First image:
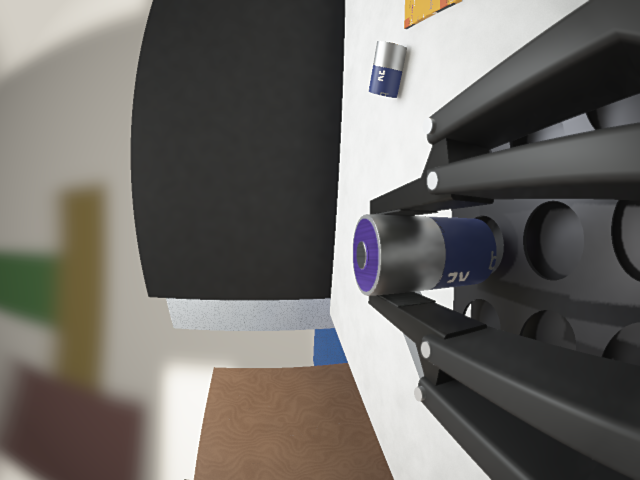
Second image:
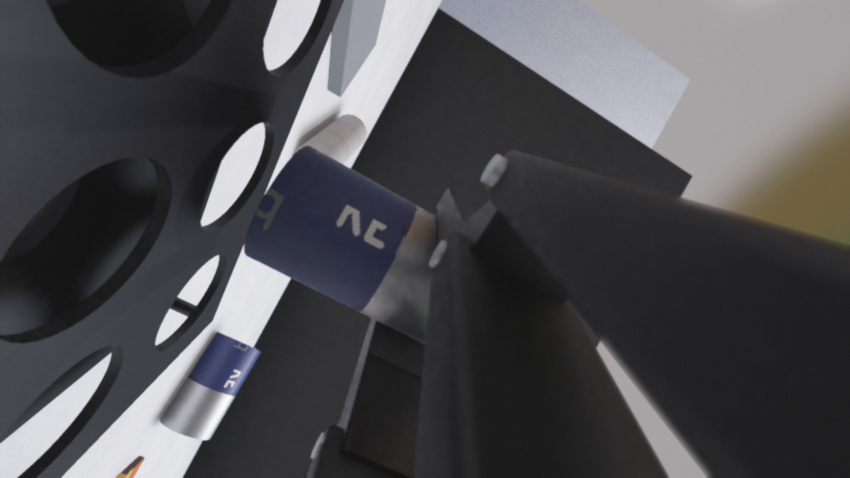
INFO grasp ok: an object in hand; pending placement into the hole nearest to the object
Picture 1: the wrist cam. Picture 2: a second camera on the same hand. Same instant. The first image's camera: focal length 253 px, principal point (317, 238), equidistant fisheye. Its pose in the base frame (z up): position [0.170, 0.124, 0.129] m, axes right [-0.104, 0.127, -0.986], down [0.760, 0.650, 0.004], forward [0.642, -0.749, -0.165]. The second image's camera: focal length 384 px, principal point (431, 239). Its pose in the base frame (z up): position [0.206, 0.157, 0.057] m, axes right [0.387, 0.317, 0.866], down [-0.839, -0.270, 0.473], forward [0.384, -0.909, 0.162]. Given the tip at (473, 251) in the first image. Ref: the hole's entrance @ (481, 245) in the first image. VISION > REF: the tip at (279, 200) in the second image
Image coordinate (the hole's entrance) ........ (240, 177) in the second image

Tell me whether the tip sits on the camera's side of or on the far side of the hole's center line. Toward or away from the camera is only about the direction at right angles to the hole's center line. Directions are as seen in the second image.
camera's side

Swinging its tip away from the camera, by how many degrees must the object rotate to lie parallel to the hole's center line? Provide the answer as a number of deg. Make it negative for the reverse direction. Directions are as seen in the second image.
0.0
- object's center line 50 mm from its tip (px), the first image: (388, 254)
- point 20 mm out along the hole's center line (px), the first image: (456, 246)
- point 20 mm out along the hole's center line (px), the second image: (307, 212)
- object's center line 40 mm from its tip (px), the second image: (412, 270)
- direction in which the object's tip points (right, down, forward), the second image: [-0.87, -0.47, -0.16]
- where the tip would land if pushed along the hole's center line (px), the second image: (231, 175)
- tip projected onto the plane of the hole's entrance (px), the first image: (490, 250)

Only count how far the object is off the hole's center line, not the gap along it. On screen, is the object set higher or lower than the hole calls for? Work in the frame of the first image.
lower

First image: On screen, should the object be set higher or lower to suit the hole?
higher
